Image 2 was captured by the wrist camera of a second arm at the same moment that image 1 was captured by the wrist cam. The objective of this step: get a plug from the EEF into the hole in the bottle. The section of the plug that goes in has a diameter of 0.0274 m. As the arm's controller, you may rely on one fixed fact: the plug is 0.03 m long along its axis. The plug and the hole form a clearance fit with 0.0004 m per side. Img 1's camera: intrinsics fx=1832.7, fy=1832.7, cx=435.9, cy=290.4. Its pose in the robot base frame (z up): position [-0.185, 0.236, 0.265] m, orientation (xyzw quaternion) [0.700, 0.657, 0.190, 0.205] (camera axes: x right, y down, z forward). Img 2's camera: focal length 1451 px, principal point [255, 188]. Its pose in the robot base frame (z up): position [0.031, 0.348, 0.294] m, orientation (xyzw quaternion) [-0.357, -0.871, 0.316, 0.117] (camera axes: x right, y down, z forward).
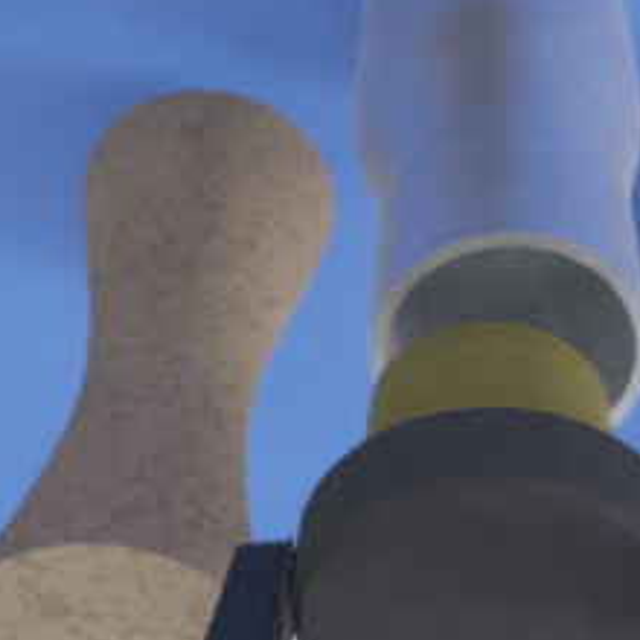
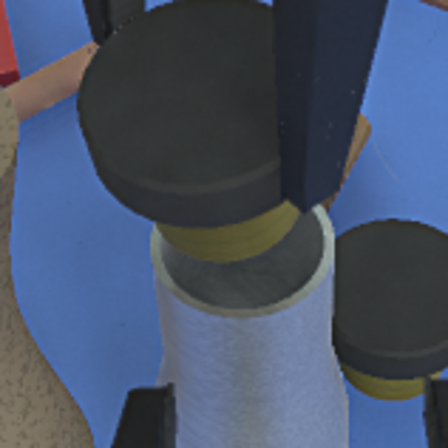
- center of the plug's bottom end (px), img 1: [488, 413]
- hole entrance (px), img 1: [510, 353]
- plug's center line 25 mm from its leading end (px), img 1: [492, 591]
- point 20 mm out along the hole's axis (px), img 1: [516, 464]
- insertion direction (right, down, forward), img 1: [0.00, -0.54, 0.84]
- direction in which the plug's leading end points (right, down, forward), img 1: [0.01, -0.63, 0.77]
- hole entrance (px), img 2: [242, 241]
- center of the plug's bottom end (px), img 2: [226, 196]
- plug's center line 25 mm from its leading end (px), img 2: [205, 104]
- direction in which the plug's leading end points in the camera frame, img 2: [0.11, 0.57, 0.81]
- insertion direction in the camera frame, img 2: [0.02, 0.63, 0.77]
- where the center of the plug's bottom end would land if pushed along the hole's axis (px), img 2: [228, 234]
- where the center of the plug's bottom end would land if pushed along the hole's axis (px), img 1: [486, 358]

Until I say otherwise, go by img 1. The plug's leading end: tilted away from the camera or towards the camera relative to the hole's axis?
towards

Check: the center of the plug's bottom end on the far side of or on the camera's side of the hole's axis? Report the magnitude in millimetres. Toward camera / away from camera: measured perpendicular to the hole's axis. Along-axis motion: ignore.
far side, 1 mm

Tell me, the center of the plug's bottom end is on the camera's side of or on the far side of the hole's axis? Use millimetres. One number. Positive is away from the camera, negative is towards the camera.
+1
